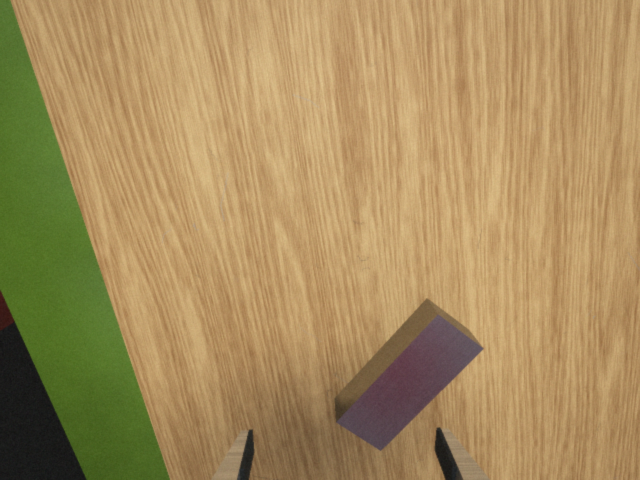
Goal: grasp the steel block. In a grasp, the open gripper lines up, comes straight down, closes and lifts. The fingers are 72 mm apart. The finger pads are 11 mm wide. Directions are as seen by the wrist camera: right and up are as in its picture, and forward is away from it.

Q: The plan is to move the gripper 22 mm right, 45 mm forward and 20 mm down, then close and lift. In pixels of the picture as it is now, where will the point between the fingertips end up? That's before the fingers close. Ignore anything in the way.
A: (381, 430)

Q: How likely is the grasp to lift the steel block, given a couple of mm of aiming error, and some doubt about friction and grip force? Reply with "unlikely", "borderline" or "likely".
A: unlikely

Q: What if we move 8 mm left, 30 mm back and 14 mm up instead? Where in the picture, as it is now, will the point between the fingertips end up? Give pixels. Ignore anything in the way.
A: (325, 446)

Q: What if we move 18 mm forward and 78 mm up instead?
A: (341, 242)

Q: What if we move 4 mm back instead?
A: (345, 444)
